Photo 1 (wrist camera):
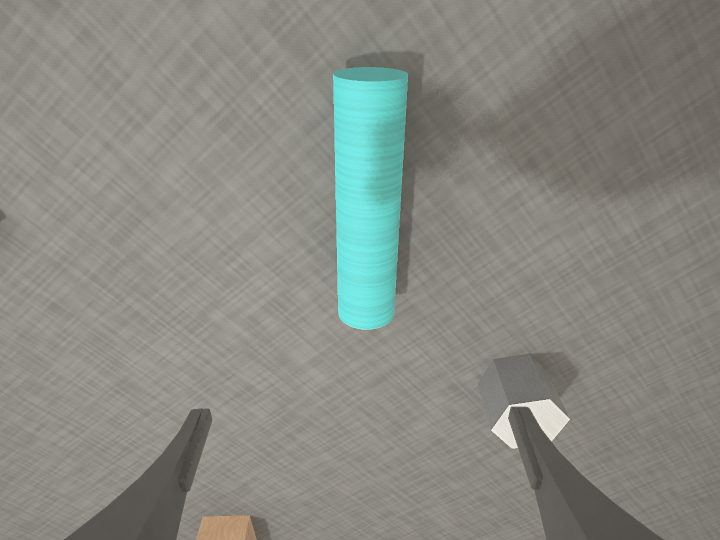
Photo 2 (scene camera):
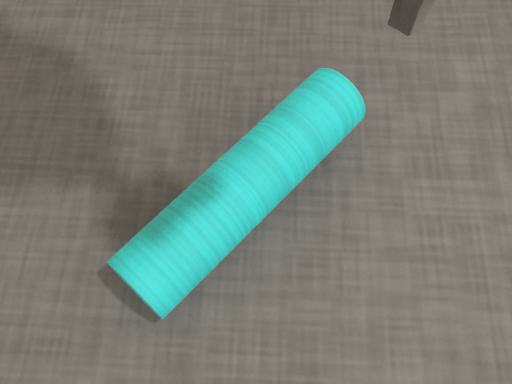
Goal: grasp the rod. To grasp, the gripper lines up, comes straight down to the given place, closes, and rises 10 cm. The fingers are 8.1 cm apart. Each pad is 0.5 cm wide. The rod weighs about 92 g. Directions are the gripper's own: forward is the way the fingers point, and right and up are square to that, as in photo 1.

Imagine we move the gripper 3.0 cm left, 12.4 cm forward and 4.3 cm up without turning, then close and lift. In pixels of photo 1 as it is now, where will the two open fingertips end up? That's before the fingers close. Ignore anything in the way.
(199, 127) and (381, 126)

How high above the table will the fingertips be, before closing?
2.0 cm

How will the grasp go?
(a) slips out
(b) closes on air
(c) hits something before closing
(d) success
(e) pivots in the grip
c

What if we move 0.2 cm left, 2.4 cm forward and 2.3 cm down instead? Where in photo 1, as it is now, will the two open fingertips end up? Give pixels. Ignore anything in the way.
(234, 403) and (472, 401)

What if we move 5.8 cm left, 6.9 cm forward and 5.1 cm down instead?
(143, 370) and (322, 369)

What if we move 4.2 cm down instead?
(234, 502) and (487, 501)

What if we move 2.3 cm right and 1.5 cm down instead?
(301, 449) and (580, 447)

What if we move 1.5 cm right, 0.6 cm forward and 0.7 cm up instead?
(266, 378) and (561, 376)

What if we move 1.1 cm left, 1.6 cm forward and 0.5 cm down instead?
(192, 384) and (457, 383)
